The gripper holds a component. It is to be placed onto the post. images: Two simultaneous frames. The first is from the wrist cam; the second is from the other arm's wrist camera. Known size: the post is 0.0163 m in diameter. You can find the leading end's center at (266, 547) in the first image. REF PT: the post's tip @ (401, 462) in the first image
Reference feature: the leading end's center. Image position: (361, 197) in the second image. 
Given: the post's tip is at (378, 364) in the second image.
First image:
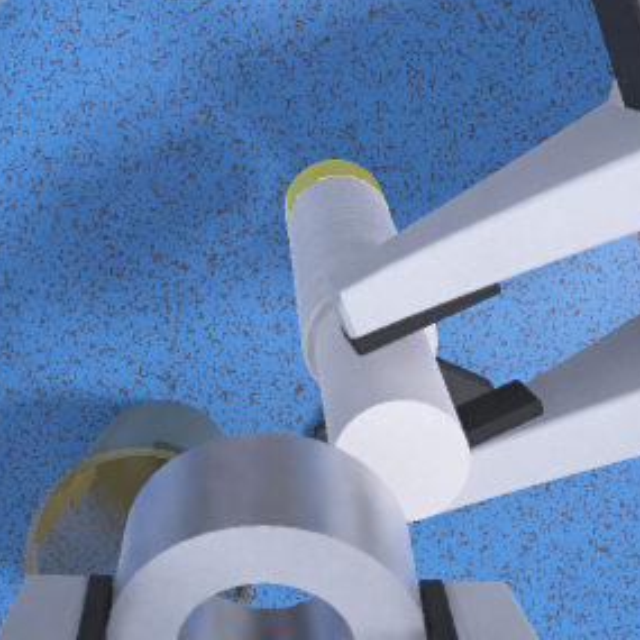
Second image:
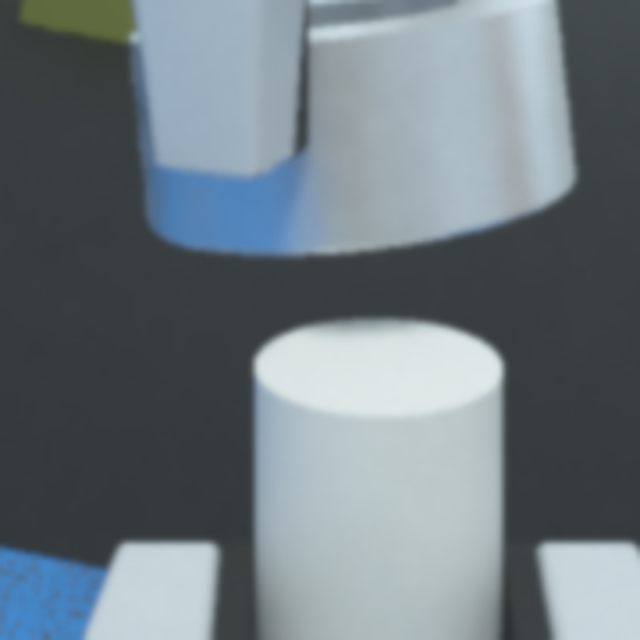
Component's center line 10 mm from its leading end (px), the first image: (266, 618)
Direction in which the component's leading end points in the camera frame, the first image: [0.03, -0.37, 0.93]
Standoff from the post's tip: 6.1 mm
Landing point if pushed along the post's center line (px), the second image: (361, 276)
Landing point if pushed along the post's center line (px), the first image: (265, 514)
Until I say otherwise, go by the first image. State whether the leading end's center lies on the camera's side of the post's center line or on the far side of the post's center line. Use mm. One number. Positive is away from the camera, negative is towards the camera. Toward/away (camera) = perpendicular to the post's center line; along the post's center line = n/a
4.6
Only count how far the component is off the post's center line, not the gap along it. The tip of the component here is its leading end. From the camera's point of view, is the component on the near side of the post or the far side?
The far side.
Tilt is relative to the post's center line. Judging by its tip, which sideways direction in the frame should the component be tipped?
Left
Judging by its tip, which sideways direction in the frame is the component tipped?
Right
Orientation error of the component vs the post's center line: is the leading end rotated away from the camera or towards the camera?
Towards
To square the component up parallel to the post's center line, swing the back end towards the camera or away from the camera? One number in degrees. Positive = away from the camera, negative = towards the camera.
-6.9
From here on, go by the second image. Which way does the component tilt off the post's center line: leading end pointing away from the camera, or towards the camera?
Towards
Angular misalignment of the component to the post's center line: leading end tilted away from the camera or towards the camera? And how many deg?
3.9° towards
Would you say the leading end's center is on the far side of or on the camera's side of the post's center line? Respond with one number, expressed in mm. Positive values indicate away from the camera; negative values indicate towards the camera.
17.4
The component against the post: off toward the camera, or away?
away
